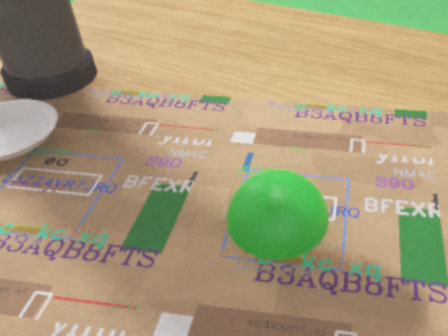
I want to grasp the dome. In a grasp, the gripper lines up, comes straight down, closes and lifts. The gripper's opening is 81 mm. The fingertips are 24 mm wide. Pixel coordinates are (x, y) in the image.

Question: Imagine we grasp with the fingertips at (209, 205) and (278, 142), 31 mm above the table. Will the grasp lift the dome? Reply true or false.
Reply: false
